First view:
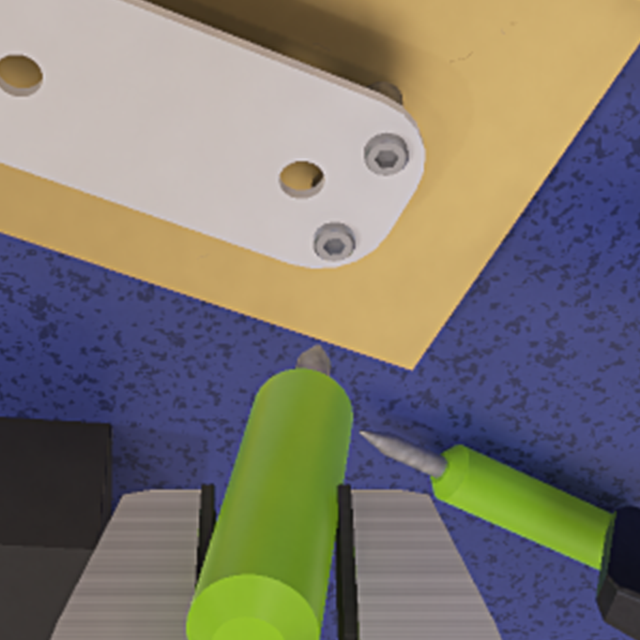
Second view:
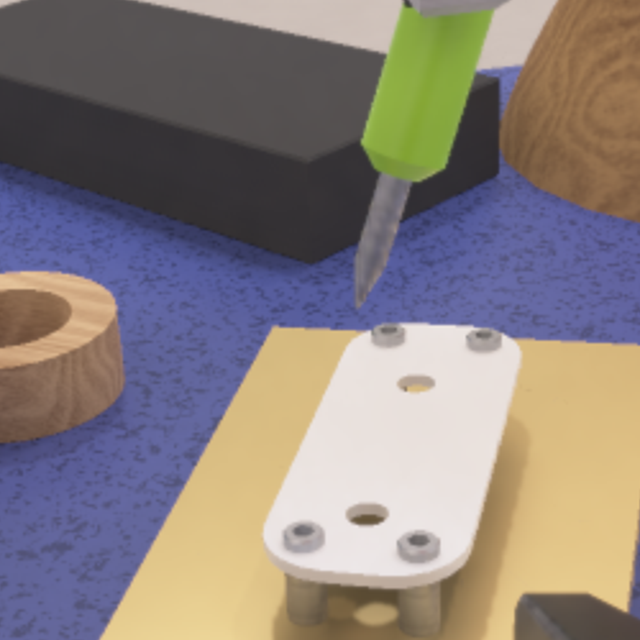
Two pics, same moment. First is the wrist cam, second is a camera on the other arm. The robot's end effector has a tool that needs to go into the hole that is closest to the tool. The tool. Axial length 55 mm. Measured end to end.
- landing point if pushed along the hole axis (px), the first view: [313, 185]

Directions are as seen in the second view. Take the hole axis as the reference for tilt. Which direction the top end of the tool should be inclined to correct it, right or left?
It should be inclined to the left.

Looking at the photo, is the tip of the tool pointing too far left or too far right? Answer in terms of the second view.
It's pointing too far left.
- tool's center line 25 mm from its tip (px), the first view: [293, 454]
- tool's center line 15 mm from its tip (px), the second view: [397, 172]
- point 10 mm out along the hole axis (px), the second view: [364, 440]
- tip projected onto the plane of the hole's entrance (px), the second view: [363, 520]
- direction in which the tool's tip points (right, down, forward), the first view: [0.11, -0.39, 0.91]
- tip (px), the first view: [318, 346]
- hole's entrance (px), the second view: [367, 514]
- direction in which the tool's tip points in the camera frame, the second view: [-0.26, 0.87, 0.41]

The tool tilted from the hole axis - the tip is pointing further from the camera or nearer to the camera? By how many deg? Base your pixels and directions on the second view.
nearer, 11°

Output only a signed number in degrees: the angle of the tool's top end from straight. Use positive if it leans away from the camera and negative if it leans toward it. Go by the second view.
11
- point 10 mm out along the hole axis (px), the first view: [302, 234]
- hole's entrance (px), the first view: [301, 180]
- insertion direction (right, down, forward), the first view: [0.00, -0.69, 0.72]
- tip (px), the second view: [356, 308]

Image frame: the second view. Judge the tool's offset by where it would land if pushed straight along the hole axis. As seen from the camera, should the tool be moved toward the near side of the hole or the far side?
far

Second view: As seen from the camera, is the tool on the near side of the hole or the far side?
near
